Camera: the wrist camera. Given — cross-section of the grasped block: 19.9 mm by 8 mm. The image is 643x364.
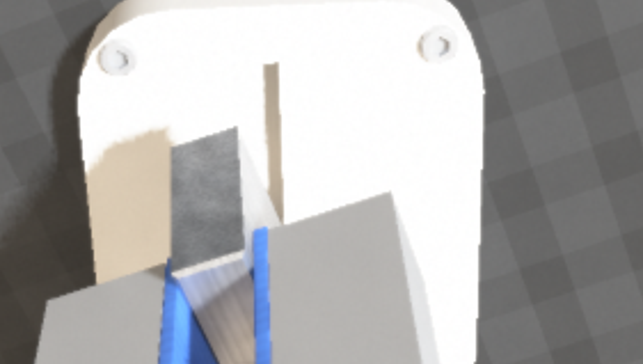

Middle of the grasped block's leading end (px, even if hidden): [234, 200]
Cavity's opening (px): [235, 151]
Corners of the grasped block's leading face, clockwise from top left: [177, 146], [234, 127], [289, 252], [235, 269]
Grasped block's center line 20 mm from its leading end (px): [240, 309]
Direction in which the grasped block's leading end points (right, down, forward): [-0.03, -0.58, 0.81]
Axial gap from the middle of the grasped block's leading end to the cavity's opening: 15 mm
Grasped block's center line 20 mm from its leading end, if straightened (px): [234, 291]
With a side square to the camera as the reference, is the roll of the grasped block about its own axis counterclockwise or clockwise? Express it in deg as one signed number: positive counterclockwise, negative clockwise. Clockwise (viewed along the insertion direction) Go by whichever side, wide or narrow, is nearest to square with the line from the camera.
18
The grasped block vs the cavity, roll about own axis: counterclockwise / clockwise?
Counterclockwise
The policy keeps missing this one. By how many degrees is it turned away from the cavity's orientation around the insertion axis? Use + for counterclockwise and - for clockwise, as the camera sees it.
18°
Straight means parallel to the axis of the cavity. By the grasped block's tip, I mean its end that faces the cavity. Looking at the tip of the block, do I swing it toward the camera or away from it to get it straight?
Away
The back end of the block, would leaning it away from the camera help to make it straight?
No
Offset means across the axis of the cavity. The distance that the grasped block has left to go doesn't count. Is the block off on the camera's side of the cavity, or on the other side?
the camera's side
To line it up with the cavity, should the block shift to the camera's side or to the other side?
the other side
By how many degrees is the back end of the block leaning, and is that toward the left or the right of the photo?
2°, toward the right.
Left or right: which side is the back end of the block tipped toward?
Right
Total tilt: 7 degrees
